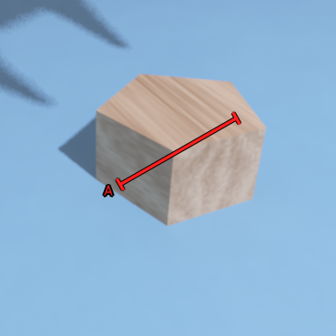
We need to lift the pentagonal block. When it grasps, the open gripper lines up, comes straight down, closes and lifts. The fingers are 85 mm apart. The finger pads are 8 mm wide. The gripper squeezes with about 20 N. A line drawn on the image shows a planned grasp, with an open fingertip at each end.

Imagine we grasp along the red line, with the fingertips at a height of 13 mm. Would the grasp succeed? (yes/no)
yes
